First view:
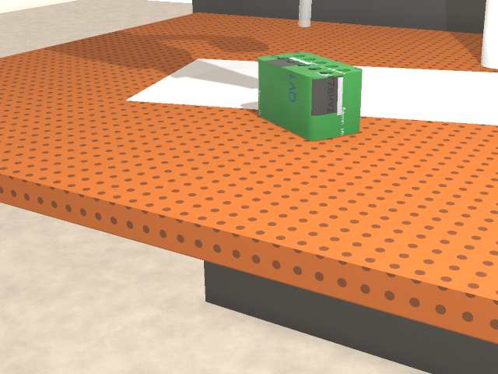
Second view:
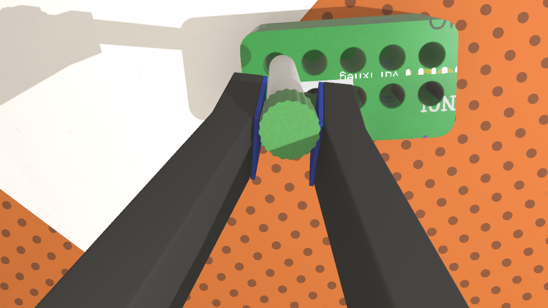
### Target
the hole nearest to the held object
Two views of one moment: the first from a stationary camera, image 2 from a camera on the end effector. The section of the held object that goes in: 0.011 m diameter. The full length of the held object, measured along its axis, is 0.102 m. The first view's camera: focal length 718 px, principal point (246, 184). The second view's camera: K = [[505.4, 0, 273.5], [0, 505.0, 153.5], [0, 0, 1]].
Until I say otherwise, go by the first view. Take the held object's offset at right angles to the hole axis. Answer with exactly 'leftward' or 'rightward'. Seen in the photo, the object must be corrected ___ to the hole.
leftward
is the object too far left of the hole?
no
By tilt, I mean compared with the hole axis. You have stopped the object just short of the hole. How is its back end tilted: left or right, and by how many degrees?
Right, 2°
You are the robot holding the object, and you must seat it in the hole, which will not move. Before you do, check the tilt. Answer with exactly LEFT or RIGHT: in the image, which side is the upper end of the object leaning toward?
RIGHT
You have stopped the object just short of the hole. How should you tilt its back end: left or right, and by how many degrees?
Left, 2°
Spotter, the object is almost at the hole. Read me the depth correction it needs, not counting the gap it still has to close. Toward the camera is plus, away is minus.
-2.4 mm
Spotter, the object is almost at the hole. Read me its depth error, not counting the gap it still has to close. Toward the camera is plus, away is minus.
+2.4 mm
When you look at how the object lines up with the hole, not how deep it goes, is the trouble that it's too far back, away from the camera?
No
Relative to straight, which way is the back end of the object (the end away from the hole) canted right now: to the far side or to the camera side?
Camera side
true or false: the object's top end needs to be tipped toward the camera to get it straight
false
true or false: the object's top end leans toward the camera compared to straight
true
